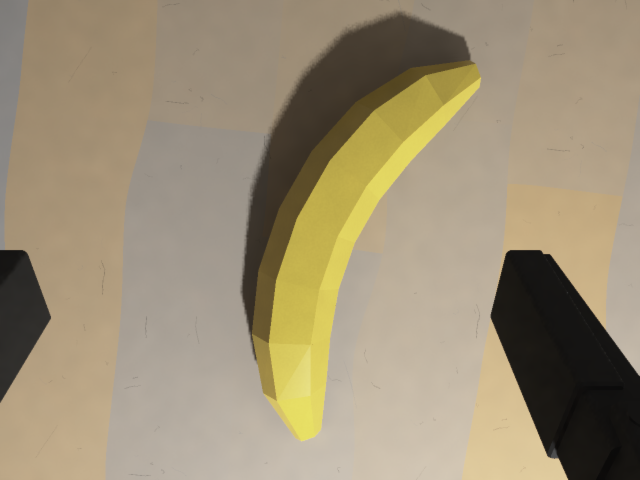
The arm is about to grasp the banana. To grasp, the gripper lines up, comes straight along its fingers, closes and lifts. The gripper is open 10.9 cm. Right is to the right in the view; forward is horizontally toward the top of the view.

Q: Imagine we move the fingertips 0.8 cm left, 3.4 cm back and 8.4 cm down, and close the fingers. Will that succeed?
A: Yes

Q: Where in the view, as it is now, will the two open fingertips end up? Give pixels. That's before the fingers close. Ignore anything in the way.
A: (130, 338) and (402, 337)
